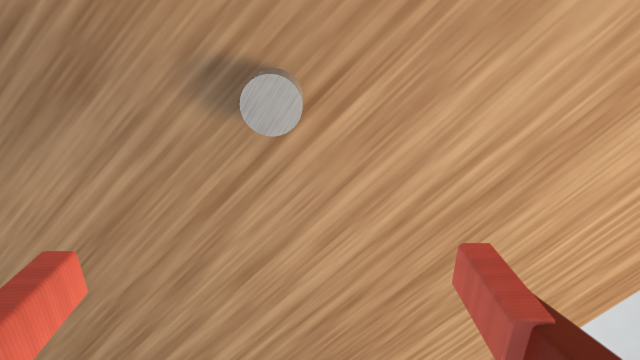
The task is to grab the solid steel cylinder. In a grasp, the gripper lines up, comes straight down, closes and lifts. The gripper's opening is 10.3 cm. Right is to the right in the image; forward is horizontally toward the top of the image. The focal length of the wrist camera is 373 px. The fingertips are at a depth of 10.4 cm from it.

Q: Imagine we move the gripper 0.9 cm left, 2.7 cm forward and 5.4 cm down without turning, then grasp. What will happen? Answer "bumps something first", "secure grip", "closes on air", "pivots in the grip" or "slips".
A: closes on air
